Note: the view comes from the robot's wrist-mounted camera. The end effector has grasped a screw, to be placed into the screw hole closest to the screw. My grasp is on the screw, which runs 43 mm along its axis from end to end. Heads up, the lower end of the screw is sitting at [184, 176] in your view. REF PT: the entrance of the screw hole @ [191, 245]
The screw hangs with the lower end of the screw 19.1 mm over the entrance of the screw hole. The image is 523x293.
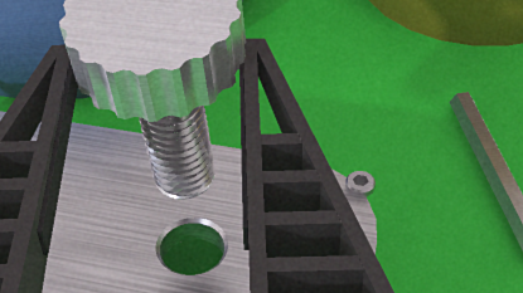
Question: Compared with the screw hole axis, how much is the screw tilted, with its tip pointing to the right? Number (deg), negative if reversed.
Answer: 3
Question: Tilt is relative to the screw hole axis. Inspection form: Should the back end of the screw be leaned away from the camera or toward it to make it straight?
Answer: The back end should be leaned 5° away from the camera.
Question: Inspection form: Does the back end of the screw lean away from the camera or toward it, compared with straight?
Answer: The back end leans 5° toward the camera.
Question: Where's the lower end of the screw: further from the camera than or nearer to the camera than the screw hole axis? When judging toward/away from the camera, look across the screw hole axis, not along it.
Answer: further
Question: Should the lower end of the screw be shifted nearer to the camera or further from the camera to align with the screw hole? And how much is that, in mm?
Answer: nearer, 2 mm
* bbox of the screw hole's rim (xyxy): [159, 220, 224, 272]
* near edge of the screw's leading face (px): [187, 200]
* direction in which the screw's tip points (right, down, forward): [0.10, 0.67, 0.73]
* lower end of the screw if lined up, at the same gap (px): [185, 182]
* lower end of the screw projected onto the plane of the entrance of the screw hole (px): [191, 239]
